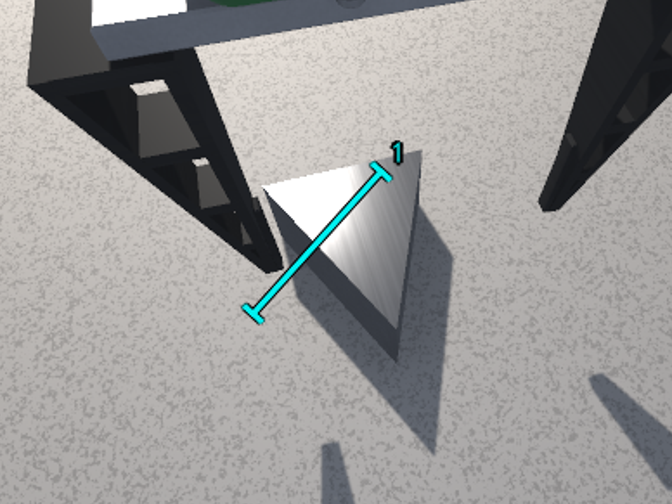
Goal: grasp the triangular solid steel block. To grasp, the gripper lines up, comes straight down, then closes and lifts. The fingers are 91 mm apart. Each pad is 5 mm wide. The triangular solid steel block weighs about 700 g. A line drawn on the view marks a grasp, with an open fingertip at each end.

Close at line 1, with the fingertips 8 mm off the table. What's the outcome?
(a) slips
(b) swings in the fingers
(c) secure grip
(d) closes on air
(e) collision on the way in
a
